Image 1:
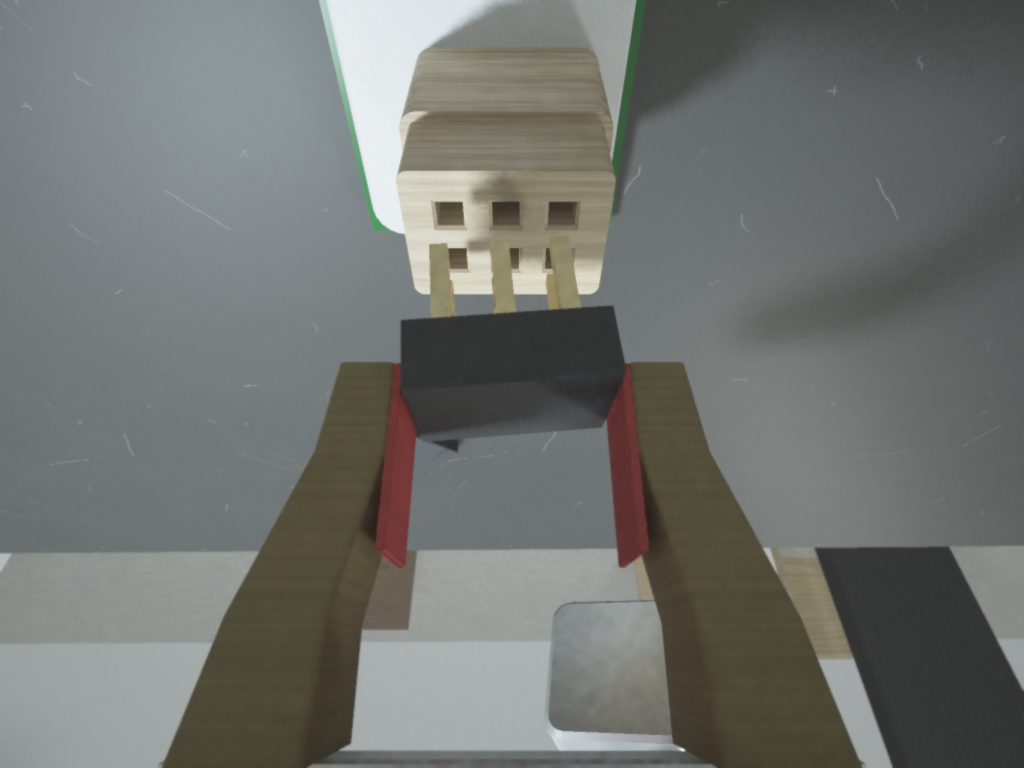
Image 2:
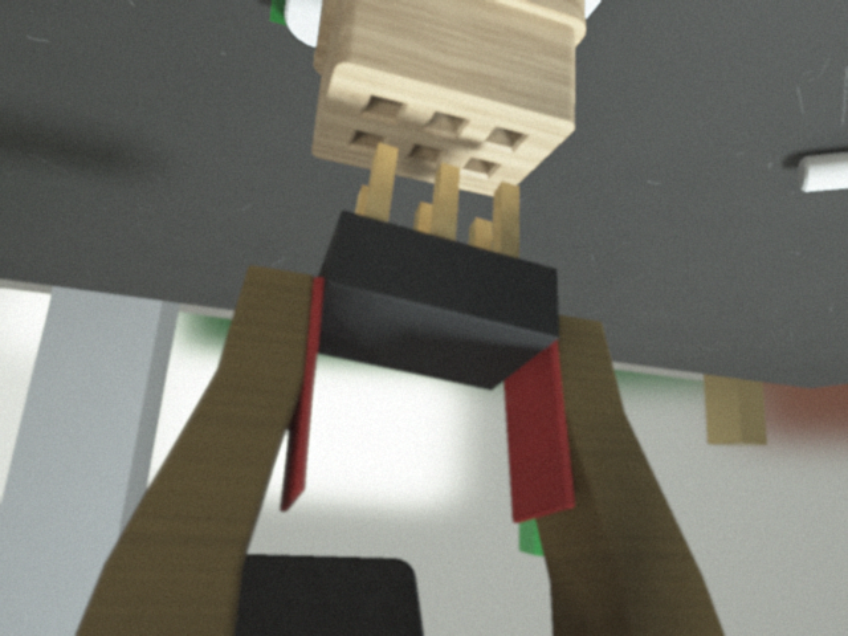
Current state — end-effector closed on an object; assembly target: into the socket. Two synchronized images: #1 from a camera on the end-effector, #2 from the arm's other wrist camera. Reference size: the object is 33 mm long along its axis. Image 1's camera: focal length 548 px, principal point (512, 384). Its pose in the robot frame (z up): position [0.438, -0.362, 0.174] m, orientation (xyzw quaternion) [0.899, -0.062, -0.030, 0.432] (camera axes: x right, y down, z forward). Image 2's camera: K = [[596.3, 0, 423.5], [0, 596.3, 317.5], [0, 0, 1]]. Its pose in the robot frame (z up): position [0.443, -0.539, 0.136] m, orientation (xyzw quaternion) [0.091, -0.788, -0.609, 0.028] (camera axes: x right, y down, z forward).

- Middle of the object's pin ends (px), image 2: (436, 191)
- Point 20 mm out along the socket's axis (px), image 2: (428, 236)
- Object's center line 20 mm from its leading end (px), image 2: (428, 277)
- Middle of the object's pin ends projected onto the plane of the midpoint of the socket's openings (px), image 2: (439, 145)
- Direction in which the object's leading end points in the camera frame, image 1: [-0.09, -0.90, 0.43]
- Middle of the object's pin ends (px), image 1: (499, 264)
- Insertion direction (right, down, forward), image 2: [0.07, -0.96, 0.26]

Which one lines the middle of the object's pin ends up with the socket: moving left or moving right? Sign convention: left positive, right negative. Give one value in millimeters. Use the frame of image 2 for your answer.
+1.0

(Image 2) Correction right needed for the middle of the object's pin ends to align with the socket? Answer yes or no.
No
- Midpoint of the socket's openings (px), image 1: (506, 239)

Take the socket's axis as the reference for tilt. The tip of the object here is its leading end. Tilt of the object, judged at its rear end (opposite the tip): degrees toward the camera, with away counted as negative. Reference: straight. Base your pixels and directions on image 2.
14°

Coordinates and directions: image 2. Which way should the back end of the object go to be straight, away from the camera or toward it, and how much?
Away from the camera, 14 degrees.
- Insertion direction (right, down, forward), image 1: [0.00, -0.78, 0.62]

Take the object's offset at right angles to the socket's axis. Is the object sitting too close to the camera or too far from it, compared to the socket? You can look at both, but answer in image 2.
Too far

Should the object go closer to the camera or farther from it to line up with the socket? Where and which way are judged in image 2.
Closer
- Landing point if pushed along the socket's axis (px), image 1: (500, 235)
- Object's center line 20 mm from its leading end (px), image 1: (507, 347)
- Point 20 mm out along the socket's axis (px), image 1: (505, 300)
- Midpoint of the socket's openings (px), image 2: (434, 141)

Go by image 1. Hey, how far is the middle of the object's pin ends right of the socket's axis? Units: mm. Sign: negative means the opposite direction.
-1.3

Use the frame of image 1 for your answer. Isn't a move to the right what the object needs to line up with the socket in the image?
Yes

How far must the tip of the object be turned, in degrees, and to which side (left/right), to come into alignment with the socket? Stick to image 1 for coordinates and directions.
5 degrees, right

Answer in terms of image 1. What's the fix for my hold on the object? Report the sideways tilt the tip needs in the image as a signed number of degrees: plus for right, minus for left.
5°
